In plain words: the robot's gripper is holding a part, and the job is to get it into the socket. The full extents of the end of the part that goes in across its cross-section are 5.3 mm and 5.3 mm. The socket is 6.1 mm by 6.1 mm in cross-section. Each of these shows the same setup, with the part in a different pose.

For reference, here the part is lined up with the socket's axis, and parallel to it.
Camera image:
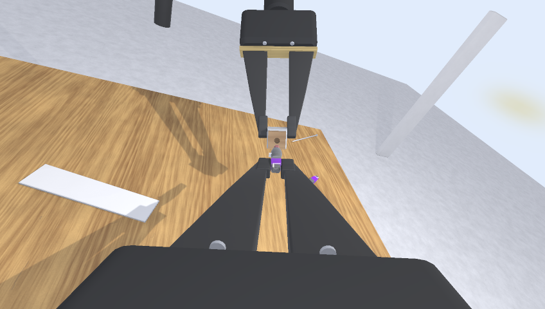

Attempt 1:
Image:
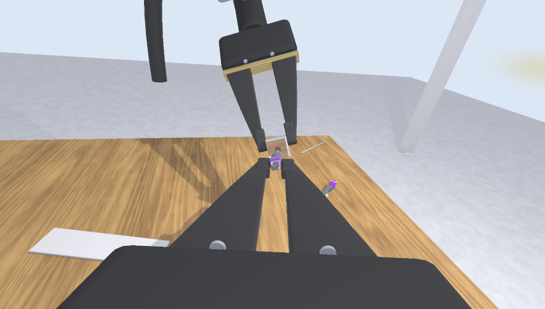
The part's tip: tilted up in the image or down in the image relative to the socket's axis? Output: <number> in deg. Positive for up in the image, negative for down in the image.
0.1
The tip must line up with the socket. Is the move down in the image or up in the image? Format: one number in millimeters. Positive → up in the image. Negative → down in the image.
0.1
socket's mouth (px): [277, 150]
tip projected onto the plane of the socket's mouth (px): [277, 150]
